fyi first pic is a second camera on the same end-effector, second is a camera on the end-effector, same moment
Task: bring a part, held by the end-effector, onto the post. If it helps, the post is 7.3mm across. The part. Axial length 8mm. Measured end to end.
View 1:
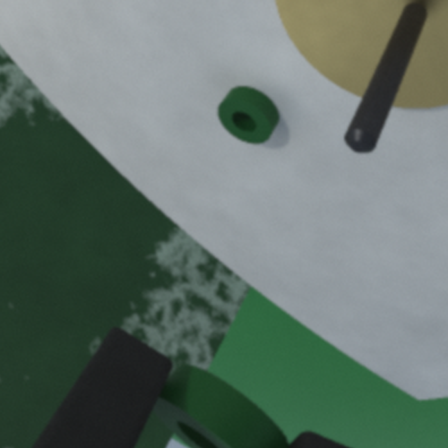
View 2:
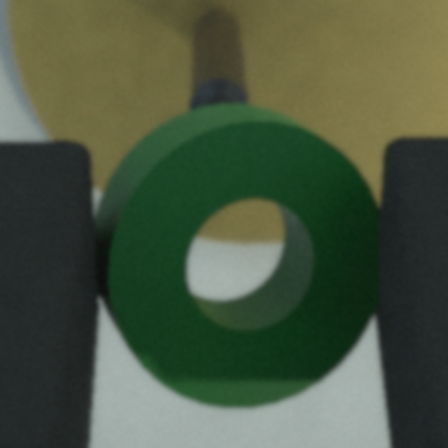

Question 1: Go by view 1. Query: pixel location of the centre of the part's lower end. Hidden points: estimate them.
x=232, y=408
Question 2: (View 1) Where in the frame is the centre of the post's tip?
x=357, y=146
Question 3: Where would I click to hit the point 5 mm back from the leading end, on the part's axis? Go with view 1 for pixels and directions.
x=213, y=429
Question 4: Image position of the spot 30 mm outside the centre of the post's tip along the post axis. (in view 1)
x=309, y=253
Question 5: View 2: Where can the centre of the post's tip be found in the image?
x=219, y=111
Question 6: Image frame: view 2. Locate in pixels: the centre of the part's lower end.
x=225, y=238
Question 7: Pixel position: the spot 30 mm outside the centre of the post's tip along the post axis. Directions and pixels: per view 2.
x=221, y=174
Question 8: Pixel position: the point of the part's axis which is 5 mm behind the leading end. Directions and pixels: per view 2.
x=241, y=254
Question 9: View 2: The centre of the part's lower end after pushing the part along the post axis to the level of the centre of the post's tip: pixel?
x=220, y=84
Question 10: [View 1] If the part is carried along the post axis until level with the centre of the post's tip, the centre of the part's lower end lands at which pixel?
x=350, y=154
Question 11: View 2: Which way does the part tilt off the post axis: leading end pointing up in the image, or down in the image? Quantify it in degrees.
2 degrees down
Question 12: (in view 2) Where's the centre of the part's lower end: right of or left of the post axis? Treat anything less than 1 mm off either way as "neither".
neither
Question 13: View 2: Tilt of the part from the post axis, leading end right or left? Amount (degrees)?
14 degrees left
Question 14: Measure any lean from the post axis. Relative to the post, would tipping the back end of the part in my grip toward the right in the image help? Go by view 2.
No
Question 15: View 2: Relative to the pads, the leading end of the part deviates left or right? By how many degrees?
14 degrees left
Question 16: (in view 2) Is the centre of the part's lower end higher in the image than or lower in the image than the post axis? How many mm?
3.3 mm higher
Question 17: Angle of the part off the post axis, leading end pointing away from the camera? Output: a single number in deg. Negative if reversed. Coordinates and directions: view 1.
1
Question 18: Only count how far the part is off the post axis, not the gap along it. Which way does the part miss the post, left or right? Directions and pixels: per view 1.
left
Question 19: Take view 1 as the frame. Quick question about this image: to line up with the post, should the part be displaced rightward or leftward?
It should be displaced rightward.
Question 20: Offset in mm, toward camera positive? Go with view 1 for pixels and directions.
-3.2 mm
